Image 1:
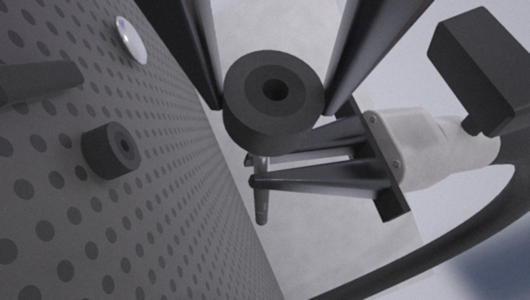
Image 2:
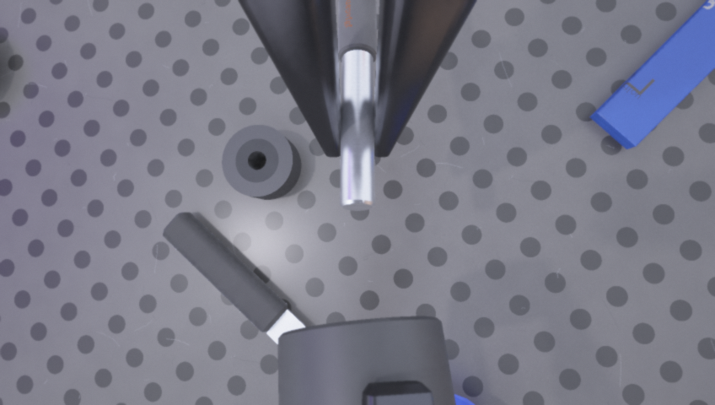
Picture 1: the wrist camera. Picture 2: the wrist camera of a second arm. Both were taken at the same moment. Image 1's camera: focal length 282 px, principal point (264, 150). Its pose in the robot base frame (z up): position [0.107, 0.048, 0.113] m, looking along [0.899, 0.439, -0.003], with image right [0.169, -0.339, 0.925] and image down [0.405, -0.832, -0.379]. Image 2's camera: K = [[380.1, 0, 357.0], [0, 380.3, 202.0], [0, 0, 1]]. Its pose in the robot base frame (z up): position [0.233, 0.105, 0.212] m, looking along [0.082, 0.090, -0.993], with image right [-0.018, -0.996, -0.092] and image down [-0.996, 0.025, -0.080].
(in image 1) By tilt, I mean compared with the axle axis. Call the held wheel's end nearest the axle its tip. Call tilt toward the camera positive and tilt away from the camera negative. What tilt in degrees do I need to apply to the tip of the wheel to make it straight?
+3°

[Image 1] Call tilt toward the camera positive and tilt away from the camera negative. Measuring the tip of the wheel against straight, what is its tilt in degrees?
-3°

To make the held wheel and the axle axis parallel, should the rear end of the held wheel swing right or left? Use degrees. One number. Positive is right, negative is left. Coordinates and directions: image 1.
-8

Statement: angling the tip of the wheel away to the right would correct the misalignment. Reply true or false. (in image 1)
true

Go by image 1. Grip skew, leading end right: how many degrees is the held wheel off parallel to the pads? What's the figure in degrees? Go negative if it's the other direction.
-8

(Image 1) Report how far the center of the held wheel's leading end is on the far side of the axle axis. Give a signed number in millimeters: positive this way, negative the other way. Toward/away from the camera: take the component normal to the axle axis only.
0.0
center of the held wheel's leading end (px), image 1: (267, 116)
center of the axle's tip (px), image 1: (261, 149)
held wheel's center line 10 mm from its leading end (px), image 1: (271, 104)
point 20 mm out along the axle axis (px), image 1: (261, 129)
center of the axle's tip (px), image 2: (357, 207)
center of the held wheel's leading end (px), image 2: (359, 327)
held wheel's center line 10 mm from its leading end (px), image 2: (364, 373)
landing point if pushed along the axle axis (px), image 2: (359, 204)
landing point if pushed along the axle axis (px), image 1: (265, 149)
